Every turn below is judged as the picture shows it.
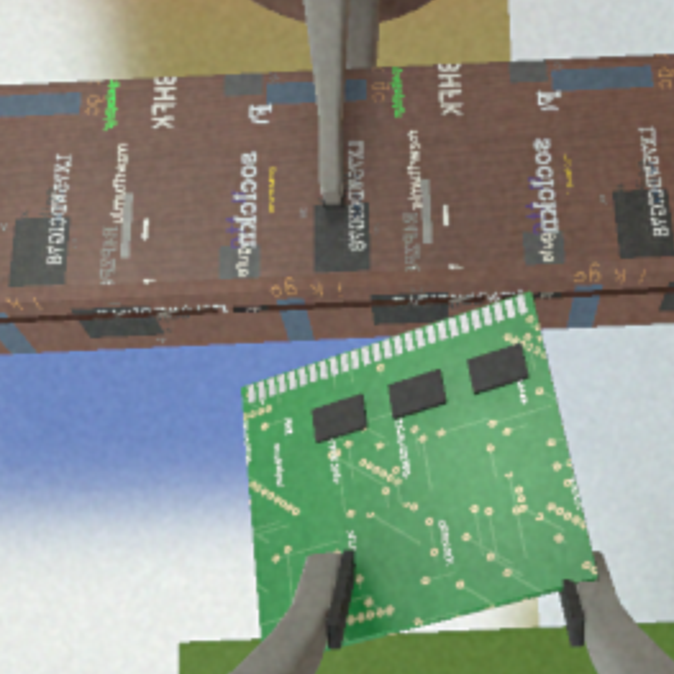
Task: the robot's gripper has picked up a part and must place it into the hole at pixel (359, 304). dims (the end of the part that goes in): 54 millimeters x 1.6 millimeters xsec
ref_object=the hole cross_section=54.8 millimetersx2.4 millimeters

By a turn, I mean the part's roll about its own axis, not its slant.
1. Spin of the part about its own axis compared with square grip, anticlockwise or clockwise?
anticlockwise
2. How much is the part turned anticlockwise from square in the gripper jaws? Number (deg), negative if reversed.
17.1
